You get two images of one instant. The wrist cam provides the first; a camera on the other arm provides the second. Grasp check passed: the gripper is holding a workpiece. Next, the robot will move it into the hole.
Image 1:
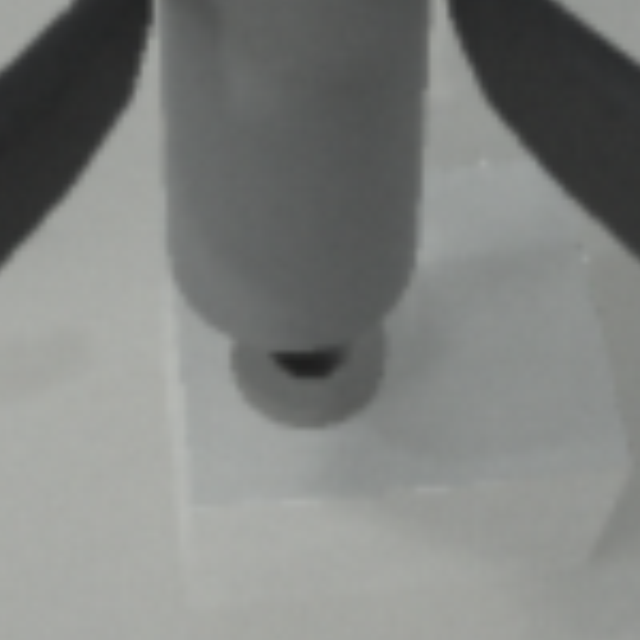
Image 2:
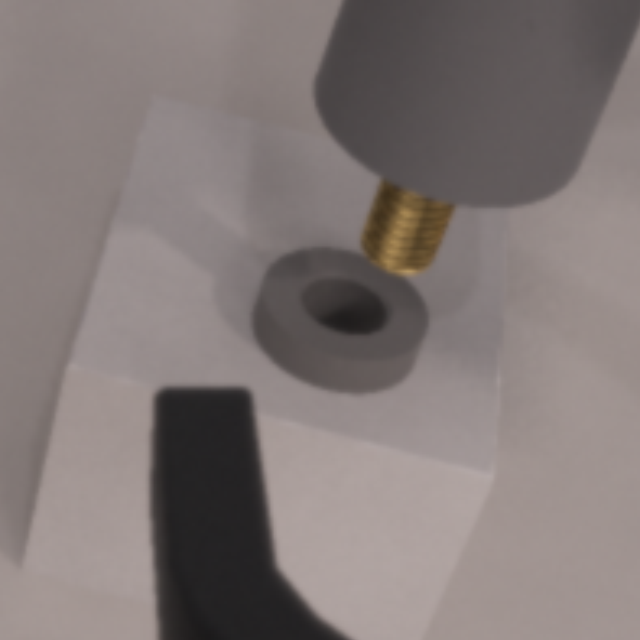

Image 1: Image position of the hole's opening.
[310, 342]
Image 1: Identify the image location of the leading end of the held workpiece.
[291, 321]
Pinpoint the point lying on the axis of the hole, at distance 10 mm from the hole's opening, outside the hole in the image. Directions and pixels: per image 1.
[315, 300]
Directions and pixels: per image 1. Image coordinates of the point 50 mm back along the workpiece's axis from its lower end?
[294, 58]
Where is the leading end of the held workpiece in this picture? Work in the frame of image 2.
[396, 249]
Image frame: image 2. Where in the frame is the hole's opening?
[345, 302]
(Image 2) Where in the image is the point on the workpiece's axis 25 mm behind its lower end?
[473, 51]
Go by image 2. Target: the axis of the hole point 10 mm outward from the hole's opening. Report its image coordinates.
[370, 229]
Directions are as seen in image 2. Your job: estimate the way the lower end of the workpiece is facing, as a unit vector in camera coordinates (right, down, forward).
[-0.15, 0.68, 0.71]
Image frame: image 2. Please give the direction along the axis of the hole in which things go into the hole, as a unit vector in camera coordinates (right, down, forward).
[-0.15, 0.72, 0.67]
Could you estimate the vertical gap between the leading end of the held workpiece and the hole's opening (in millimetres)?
10.6 mm
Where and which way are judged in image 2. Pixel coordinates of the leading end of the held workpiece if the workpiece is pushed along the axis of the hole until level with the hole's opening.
[368, 327]
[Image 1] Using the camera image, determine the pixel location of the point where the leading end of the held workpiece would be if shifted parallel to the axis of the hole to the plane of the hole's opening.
[286, 365]
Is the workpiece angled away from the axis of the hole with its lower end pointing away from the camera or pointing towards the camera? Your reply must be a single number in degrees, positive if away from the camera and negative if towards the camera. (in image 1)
1
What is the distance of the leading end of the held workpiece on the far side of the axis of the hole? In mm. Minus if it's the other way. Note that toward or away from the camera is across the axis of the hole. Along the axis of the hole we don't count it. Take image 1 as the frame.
-3.4
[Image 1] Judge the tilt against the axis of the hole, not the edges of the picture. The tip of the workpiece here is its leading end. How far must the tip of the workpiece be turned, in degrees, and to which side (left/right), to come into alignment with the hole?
3 degrees, left
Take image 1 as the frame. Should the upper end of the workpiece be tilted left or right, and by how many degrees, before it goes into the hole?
Right, 3 degrees
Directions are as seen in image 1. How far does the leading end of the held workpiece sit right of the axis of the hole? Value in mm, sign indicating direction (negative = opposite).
-2.4
